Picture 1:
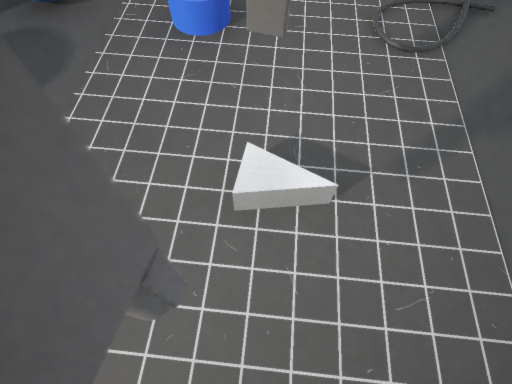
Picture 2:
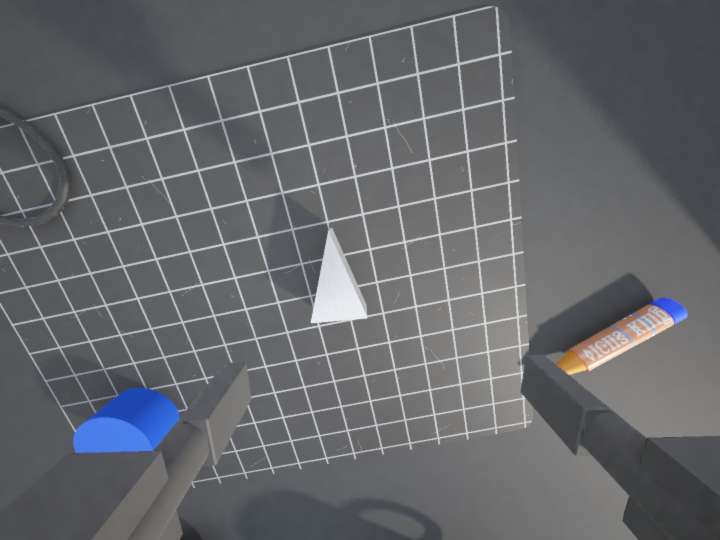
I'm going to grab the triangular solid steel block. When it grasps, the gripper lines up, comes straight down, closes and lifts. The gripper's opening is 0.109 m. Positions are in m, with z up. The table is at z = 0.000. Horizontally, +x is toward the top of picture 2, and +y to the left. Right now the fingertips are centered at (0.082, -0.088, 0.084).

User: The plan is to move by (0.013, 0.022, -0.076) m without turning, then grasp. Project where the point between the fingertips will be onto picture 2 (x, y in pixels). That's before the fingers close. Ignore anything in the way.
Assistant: (341, 286)

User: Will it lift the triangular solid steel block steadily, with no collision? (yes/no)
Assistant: yes

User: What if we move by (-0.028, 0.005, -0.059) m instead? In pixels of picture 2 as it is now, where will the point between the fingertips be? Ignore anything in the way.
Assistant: (367, 355)

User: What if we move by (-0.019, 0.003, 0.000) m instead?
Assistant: (378, 416)

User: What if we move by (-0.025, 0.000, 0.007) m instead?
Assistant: (386, 444)
